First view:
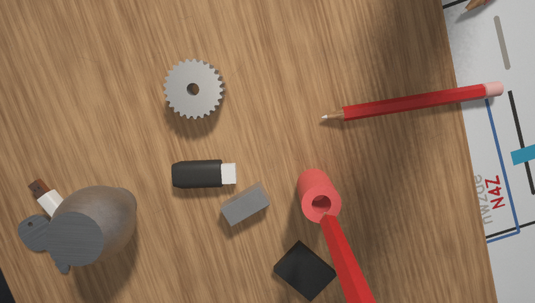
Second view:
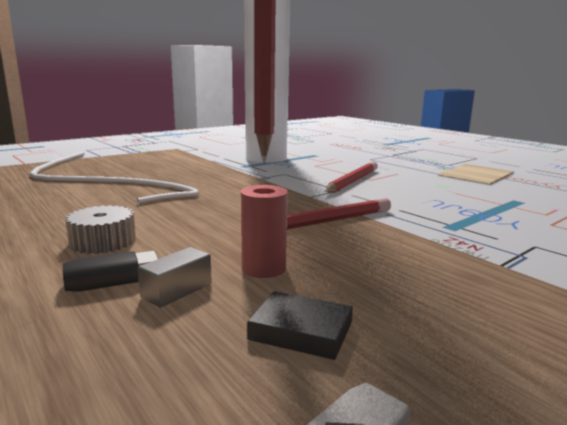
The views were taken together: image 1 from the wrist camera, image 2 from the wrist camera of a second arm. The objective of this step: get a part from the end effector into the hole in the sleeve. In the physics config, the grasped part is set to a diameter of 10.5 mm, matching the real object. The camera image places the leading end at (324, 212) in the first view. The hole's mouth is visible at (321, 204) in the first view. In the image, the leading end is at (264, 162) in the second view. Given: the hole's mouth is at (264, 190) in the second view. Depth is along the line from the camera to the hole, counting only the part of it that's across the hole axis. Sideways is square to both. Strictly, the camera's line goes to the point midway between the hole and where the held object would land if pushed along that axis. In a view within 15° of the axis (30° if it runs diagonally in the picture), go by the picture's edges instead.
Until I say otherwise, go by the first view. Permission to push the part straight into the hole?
Yes. It's lined up and straight, so slide it straight in.
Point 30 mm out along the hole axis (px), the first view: (328, 221)
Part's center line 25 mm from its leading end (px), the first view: (331, 229)
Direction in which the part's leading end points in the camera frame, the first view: [0.01, -0.19, 0.98]
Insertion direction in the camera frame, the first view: [0.01, -0.18, 0.98]
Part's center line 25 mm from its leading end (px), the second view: (264, 114)
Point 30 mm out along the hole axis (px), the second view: (264, 134)
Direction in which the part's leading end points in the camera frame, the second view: [-0.02, 0.95, 0.32]
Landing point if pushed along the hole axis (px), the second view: (263, 191)
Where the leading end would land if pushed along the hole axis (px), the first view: (321, 204)

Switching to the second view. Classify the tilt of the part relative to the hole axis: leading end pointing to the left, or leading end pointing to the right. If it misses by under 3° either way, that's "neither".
neither
